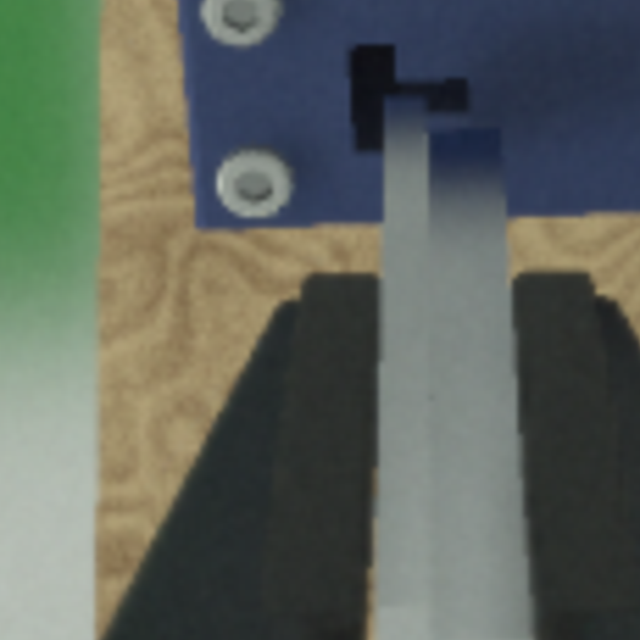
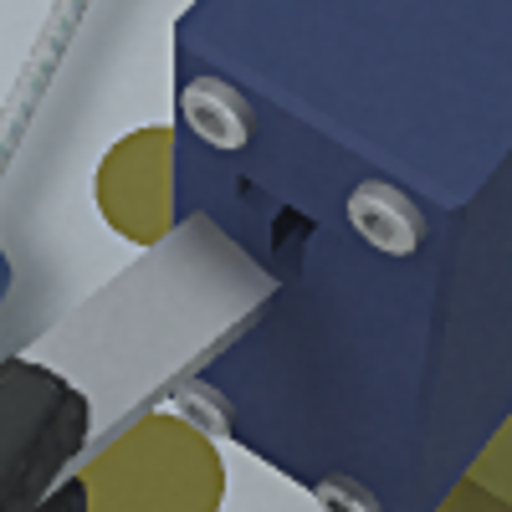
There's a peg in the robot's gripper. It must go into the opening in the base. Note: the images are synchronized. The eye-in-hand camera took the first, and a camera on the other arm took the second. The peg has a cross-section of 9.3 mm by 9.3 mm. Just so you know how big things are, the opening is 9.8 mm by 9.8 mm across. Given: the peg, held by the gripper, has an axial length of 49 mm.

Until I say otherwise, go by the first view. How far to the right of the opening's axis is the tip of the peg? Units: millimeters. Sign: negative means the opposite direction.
2.8

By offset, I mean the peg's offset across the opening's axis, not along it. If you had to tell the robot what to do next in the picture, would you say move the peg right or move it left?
I'd say move it left.
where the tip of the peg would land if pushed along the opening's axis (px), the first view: (443, 120)
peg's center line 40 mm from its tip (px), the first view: (452, 539)
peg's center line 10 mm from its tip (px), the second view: (145, 349)
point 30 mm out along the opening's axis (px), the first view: (405, 297)
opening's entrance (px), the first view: (409, 98)
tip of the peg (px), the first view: (443, 142)
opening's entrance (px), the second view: (287, 237)

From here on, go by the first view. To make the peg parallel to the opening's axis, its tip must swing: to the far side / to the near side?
far side

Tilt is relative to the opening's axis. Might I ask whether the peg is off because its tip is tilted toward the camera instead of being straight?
Yes
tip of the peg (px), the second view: (236, 274)
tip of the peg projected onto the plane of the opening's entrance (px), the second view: (265, 240)

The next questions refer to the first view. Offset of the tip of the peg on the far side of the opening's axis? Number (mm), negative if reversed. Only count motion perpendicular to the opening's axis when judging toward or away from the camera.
2.0

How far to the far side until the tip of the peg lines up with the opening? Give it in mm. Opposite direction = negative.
-2.0
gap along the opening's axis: 3.9 mm

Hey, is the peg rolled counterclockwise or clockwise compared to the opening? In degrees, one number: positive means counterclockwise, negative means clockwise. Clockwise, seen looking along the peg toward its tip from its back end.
-2
